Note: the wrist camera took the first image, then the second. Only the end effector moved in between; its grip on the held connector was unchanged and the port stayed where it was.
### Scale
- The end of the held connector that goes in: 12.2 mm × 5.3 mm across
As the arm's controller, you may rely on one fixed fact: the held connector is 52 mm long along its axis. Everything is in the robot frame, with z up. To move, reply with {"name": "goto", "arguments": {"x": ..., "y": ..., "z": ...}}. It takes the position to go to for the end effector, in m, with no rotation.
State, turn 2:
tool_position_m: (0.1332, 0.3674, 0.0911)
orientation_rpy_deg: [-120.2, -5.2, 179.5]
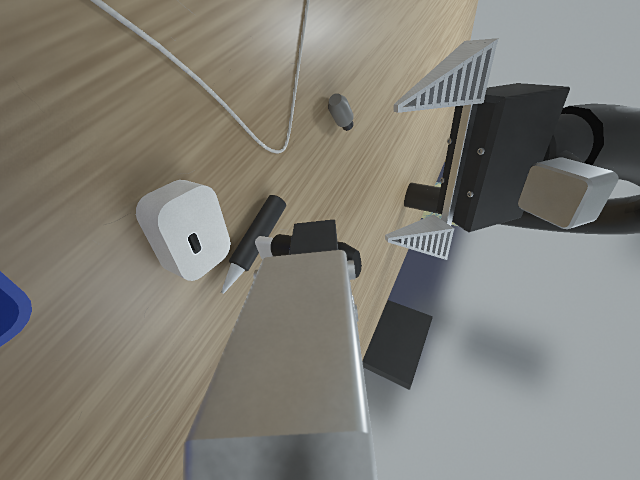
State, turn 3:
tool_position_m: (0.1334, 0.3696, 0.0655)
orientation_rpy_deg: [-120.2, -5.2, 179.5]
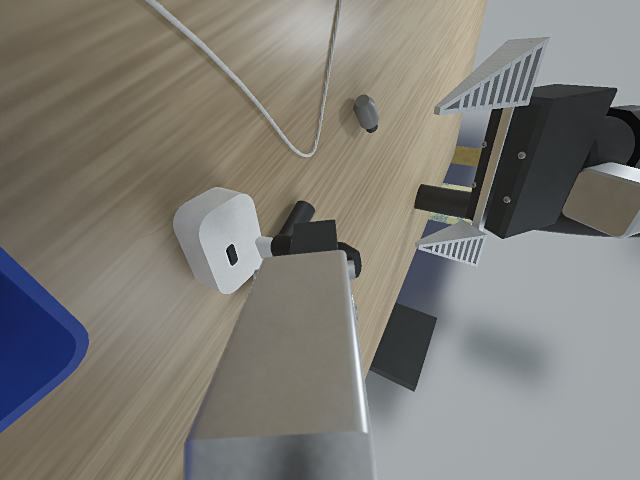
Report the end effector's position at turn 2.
(0.1332, 0.3674, 0.0911)

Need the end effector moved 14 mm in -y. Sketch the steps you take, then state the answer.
Now at (0.1334, 0.3696, 0.0655)
Move by (0.0000, -0.0140, 0.0000)
x: 0.1334 + 0.0000 = 0.1334
y: 0.3696 - 0.0140 = 0.3556
z: 0.0655 + 0.0000 = 0.0655
Final answer: {"name": "goto", "arguments": {"x": 0.1334, "y": 0.3556, "z": 0.0655}}
